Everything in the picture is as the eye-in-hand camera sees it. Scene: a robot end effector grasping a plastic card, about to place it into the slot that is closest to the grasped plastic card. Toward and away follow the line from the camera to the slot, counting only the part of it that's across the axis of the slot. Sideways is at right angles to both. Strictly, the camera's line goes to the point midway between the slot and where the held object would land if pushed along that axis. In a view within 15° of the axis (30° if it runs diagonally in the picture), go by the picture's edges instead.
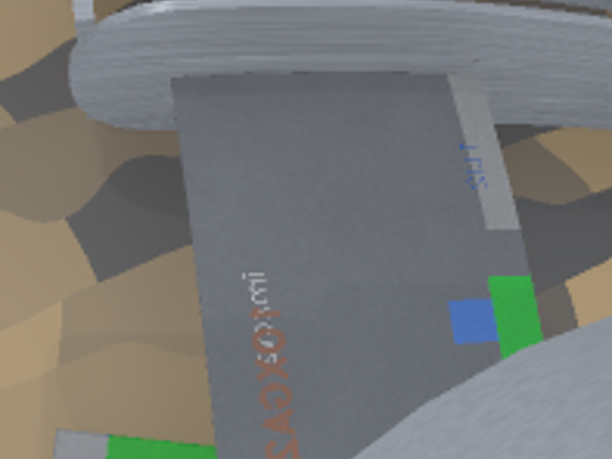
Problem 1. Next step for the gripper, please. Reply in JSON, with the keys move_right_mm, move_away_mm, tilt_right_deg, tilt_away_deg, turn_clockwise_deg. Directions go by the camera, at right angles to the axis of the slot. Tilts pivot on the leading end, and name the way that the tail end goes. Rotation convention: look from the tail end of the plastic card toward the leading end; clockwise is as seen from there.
{"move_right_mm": 0.1, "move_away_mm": 0.0, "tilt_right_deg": 0, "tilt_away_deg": 0, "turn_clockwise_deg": 0}
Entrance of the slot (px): (330, 58)
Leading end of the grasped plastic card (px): (332, 72)
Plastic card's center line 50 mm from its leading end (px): (389, 367)
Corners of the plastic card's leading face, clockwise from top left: (179, 76), (471, 73), (469, 76), (178, 79)
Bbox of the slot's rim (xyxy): [165, 58, 479, 68]
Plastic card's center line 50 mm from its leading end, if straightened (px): (388, 367)
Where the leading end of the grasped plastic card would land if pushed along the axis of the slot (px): (329, 58)
